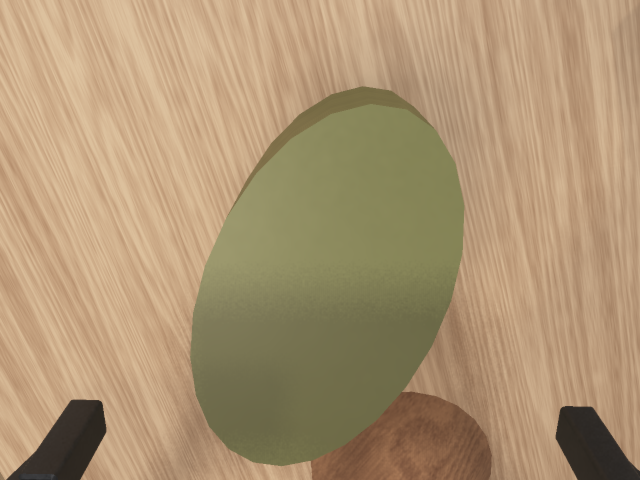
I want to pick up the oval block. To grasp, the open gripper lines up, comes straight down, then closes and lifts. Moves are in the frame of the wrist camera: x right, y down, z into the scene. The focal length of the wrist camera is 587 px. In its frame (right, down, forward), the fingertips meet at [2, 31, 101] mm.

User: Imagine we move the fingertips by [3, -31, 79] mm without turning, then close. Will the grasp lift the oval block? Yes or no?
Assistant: Yes
